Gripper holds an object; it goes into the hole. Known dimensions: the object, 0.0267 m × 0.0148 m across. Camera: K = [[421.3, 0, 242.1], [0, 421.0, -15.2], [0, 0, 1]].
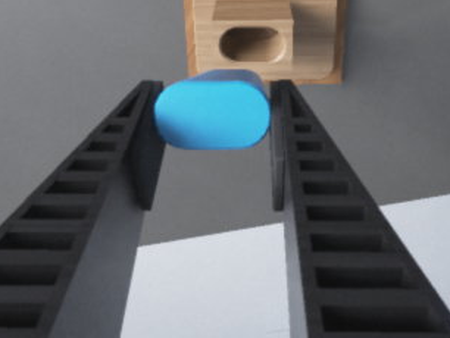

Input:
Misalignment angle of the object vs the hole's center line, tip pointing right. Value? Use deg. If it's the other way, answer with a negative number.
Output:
1.3
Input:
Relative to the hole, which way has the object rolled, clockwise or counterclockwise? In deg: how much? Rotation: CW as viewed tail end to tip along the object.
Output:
0.0°
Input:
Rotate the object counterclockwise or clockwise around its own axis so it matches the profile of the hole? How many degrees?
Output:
0.0°
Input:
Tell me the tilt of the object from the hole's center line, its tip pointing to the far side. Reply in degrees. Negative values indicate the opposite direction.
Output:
28.3
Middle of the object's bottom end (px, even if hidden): (230, 88)
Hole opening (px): (252, 45)
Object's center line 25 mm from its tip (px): (226, 94)
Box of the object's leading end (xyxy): [198, 70, 261, 105]
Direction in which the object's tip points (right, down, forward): [0.02, 0.16, 0.99]
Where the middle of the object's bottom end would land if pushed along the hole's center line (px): (233, 46)
